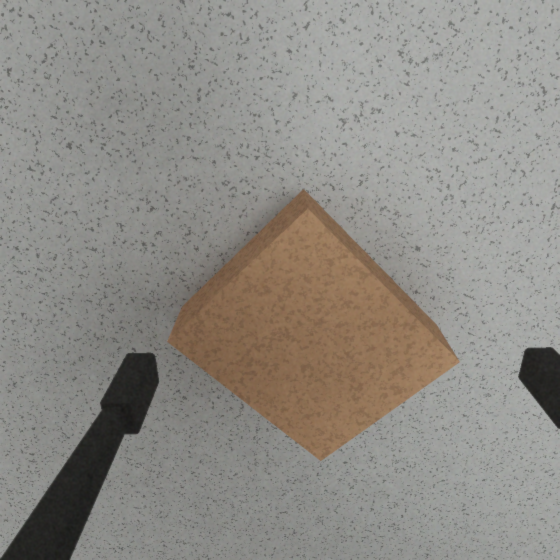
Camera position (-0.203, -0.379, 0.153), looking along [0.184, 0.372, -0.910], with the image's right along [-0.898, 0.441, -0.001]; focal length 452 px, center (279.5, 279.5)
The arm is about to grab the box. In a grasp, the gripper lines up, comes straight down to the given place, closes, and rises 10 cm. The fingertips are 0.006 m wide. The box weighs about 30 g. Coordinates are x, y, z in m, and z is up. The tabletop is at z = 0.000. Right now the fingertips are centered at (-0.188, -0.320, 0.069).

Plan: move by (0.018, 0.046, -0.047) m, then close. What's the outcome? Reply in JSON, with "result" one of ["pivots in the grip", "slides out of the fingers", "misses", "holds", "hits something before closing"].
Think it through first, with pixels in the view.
Open fingertips: (215, 402) and (439, 400)
Their height above the table: 0.022 m
Way in: clear.
The fingers overlap it by 0.003 m from their tips.
They meet a corner or a slope.
That's too steep for friction to hold.
Answer: {"result": "slides out of the fingers"}
